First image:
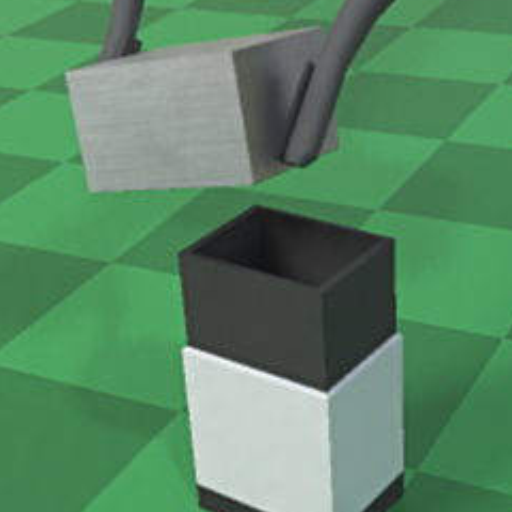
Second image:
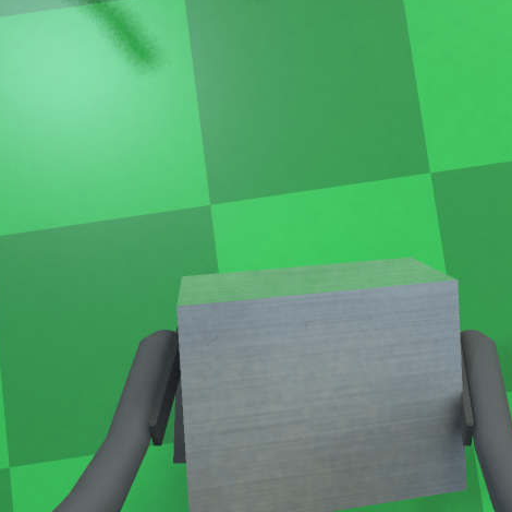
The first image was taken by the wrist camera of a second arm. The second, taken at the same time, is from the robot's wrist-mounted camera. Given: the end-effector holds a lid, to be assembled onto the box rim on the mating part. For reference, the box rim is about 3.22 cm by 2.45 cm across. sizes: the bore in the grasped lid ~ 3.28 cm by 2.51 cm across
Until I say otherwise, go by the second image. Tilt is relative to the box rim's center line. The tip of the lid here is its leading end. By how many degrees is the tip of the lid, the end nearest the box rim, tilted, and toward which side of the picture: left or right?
13° to the left
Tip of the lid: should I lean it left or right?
Right.
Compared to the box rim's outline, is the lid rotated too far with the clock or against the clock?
against
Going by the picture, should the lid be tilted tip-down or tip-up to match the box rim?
tip-down
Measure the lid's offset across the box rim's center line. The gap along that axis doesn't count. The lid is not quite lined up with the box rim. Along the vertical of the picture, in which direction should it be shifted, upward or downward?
Downward
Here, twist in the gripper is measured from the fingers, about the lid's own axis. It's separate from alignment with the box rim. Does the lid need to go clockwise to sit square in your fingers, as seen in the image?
Yes
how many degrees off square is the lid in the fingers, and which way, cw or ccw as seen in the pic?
3° ccw
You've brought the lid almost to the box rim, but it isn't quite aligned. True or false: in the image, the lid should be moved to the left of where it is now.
True
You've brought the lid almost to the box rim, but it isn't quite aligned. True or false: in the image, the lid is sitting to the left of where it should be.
False
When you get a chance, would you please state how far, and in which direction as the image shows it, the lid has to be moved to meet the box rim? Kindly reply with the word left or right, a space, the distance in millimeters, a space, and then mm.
left 8.0 mm
